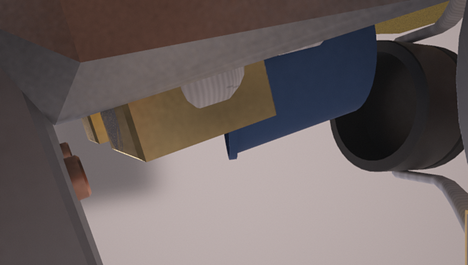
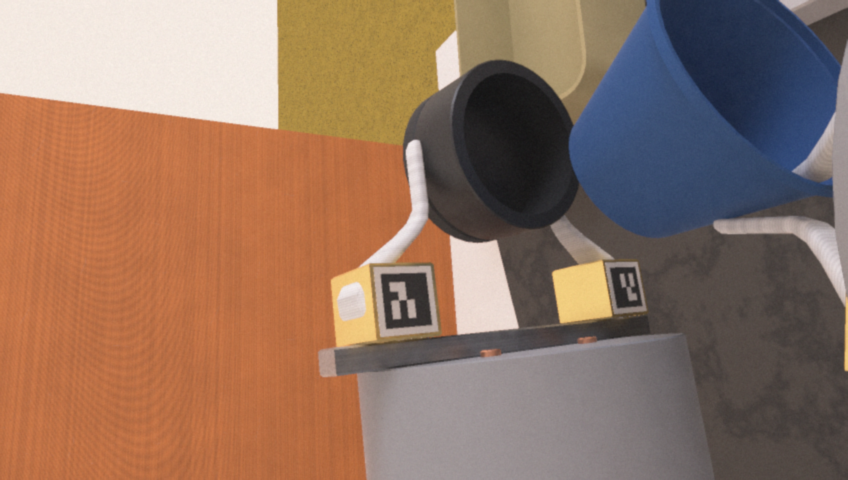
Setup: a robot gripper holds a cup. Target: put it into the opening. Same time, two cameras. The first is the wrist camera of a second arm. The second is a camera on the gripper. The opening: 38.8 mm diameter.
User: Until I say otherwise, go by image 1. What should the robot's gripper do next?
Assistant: Tilt the cup's back end 10.0° toward the top of the picture and 14.4° toward the viewer, pivoting on its leading end. Shift the cup 17.2 mm toward the bottom of the picture and 9.4 mm away from the viewer. Then push it straight in.
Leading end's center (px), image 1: [344, 51]
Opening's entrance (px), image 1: [368, 106]
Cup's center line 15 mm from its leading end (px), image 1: [295, 57]
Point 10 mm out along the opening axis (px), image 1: [345, 106]
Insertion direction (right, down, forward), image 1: [0.94, 0.00, 0.33]
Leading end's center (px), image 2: [630, 171]
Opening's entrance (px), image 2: [521, 142]
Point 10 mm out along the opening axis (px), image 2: [549, 130]
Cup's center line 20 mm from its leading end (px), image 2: [694, 123]
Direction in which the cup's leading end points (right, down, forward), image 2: [-0.39, 0.43, 0.81]
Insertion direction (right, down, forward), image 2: [-0.54, 0.17, 0.82]
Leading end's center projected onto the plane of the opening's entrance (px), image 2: [566, 191]
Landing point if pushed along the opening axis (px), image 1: [397, 57]
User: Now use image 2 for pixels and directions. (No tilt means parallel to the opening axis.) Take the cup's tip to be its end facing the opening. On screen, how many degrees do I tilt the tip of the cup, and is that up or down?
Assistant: 17.4°, up
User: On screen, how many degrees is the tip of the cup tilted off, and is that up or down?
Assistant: 17.4°, down
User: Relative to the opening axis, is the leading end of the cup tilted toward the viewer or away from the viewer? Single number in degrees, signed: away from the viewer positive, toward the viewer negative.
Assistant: 1.7
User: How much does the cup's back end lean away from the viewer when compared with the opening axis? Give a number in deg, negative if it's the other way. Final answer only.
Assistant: -1.7
